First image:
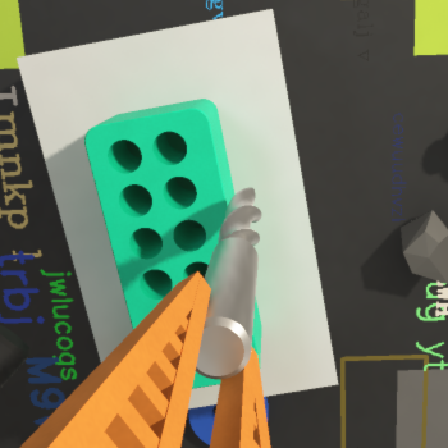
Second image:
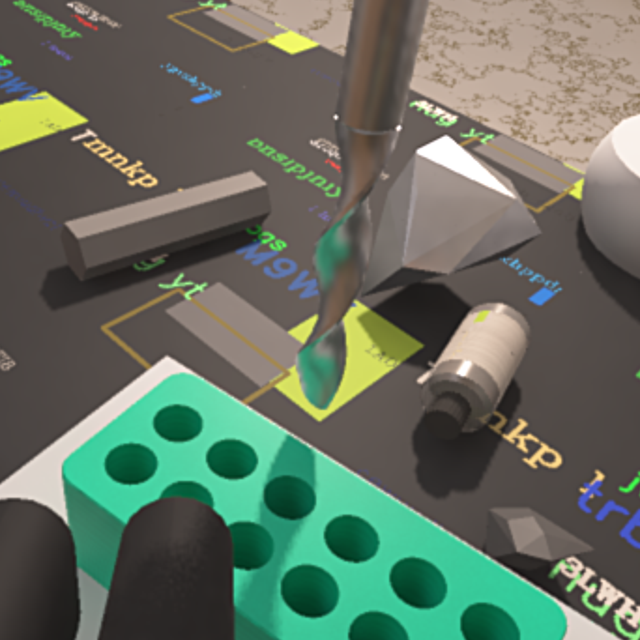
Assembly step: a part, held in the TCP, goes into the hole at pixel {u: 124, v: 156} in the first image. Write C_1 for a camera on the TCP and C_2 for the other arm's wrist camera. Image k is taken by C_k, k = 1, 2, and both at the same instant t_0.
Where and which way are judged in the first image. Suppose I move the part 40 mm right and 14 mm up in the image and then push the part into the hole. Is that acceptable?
Not yet. That move goes the wrong way. Tilt the part's back end 2° down in the image, pivoting on its leading end. Move the part 40 mm left and 14 mm up in the image. Then push it straight in.
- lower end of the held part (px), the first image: [246, 202]
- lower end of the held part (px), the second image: [314, 393]
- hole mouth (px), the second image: [131, 463]
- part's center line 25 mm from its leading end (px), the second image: [331, 304]
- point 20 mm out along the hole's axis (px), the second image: [130, 399]
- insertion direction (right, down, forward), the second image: [-0.09, 0.68, 0.73]
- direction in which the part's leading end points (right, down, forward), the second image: [-0.06, 0.70, 0.71]
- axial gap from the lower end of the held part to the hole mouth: 8 mm
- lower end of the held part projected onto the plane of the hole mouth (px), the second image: [308, 415]
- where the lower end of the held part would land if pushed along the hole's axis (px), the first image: [247, 197]
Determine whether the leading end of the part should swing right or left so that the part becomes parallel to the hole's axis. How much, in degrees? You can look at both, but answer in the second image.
left, 2°
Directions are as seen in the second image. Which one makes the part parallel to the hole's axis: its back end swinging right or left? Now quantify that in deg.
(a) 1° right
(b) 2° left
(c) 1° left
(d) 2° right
d
